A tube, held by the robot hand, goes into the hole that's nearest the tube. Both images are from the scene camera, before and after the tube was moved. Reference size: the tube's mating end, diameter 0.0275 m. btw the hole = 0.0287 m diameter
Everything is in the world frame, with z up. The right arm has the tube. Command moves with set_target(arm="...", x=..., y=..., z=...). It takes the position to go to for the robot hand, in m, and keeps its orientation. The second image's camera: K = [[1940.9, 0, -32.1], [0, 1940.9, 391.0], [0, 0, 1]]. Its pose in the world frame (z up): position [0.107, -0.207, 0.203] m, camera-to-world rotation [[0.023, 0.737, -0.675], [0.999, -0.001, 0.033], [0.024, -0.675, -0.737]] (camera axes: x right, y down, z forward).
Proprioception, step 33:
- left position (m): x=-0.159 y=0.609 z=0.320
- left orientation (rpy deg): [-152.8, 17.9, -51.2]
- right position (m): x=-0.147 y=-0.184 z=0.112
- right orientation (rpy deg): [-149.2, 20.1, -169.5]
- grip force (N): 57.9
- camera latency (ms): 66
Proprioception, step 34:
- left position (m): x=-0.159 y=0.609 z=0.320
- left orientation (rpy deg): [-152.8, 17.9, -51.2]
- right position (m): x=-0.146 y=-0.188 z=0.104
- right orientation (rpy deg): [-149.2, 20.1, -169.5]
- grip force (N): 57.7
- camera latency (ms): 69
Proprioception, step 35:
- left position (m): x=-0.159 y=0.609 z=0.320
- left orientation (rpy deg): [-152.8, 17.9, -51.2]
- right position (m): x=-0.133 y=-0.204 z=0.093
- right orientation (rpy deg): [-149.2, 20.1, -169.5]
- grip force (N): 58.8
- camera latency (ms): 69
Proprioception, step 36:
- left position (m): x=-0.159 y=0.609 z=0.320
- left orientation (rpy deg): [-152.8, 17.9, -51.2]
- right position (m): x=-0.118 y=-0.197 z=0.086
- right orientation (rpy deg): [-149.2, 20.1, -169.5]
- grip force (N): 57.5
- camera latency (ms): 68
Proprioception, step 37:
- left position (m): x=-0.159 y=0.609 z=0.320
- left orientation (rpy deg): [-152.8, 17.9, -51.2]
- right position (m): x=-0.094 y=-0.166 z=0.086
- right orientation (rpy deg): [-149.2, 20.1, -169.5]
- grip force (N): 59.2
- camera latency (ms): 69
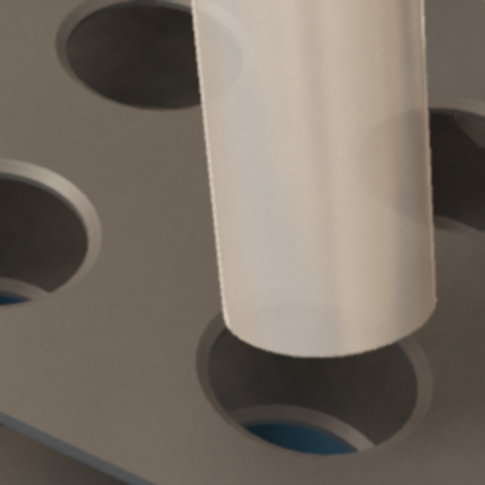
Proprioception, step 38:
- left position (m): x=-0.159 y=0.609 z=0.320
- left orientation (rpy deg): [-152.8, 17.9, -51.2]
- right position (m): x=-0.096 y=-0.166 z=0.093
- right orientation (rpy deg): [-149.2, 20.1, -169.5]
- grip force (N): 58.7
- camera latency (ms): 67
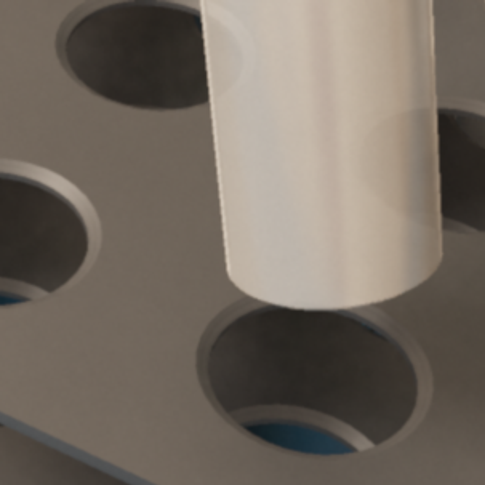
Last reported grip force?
58.7 N

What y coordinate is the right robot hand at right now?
-0.166

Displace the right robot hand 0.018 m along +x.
set_target(arm="right", x=-0.078, y=-0.166, z=0.093)
